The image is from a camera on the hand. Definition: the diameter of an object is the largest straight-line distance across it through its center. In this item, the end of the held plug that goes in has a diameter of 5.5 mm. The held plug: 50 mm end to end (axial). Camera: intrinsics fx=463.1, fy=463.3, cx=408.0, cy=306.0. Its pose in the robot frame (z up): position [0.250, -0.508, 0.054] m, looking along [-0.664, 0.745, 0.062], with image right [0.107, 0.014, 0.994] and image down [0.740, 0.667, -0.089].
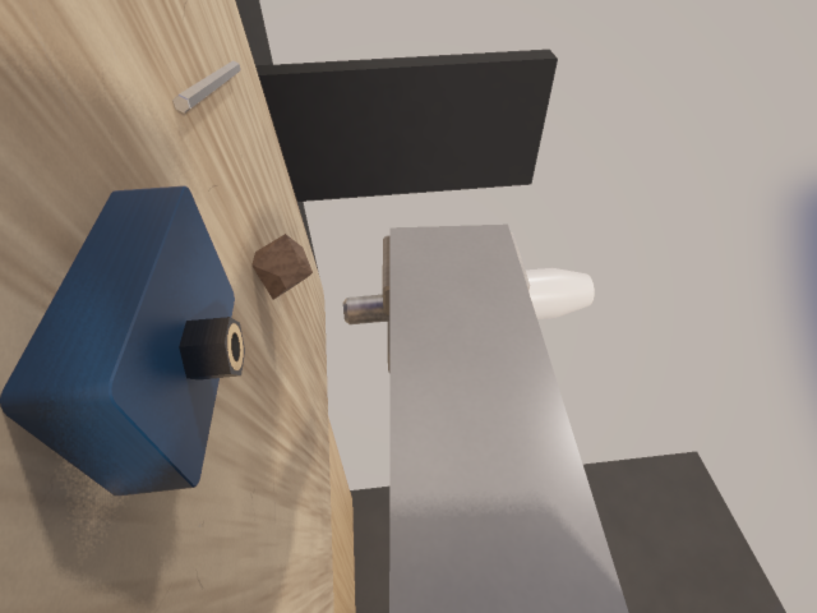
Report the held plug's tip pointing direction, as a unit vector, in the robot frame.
[0.01, -0.01, -1.00]

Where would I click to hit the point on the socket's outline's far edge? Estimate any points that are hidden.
x=240, y=346

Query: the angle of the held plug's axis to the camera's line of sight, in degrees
86

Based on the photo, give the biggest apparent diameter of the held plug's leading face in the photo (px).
19

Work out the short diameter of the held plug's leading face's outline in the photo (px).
1

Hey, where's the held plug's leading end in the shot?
x=344, y=311

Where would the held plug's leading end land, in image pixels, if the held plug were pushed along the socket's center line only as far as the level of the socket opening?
x=224, y=322

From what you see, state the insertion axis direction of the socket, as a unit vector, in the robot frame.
[0.00, 0.00, -1.00]

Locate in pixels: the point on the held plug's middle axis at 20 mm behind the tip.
x=443, y=302

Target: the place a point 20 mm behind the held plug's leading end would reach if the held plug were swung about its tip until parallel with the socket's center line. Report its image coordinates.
x=443, y=302

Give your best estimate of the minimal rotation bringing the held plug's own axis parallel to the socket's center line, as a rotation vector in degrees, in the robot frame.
[1, 0, 0]

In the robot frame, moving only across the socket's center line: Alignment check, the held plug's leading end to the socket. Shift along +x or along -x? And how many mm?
0.5 mm +x

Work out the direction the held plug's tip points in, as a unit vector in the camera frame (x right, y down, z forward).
[-0.99, 0.09, -0.07]

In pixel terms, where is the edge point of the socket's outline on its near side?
x=230, y=347

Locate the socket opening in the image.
x=235, y=347

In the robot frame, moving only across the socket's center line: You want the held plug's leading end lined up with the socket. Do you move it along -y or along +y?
+y

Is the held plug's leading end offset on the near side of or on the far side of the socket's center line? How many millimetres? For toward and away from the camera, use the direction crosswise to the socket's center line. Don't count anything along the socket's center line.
5.4 mm to the near side
